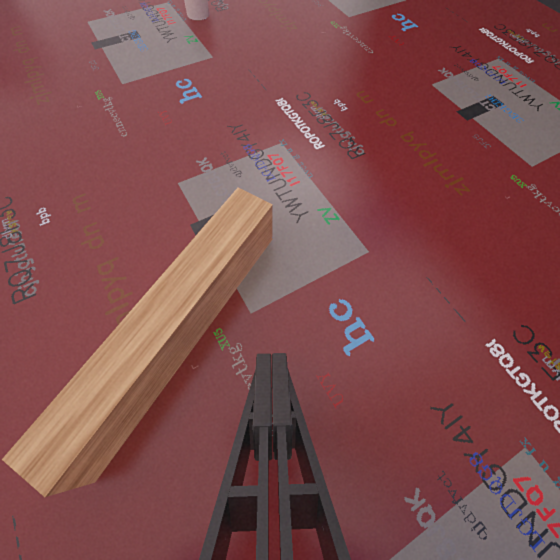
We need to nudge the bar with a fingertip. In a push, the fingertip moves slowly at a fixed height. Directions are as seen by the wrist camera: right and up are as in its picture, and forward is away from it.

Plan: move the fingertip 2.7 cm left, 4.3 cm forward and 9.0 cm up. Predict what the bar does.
It slides, and turns counterclockwise by about 25° (seen from above).
